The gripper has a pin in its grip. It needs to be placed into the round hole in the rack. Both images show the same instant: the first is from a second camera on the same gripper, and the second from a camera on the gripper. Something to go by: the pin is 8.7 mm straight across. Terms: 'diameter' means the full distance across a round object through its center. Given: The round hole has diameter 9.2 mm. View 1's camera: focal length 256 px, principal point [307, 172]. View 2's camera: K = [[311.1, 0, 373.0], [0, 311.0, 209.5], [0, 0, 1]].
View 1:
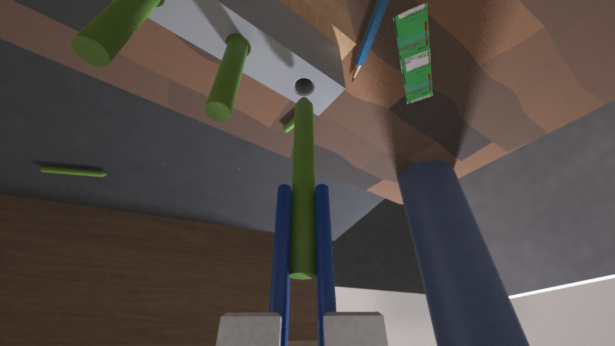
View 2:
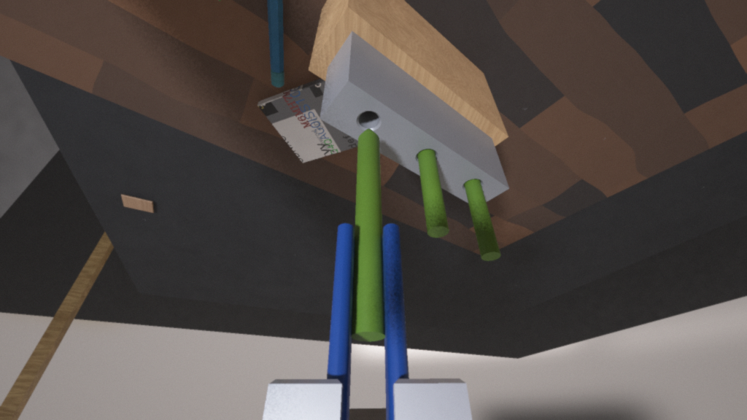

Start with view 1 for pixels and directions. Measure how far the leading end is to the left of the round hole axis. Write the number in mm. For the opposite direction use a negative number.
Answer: -0.1
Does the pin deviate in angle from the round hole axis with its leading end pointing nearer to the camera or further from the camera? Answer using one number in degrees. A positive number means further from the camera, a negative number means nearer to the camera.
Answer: -1
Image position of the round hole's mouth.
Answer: [303, 87]
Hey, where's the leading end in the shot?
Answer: [303, 99]
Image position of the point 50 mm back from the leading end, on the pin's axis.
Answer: [303, 187]
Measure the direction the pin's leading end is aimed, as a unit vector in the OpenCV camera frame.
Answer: [0.00, -0.82, 0.57]
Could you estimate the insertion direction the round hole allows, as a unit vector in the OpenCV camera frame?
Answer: [-0.01, -0.81, 0.59]
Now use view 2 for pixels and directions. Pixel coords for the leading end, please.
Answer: [368, 131]
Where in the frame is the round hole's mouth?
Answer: [368, 121]
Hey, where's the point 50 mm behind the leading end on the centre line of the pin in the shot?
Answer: [368, 232]
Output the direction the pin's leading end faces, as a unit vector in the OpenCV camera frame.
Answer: [-0.01, -0.79, 0.61]
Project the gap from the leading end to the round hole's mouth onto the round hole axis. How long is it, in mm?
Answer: 8.3 mm
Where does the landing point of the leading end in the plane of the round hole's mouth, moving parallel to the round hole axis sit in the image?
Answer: [368, 119]
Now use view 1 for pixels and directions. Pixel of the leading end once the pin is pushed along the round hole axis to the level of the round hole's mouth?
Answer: [304, 89]
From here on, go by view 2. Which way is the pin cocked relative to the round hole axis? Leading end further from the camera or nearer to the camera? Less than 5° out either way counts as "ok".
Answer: ok
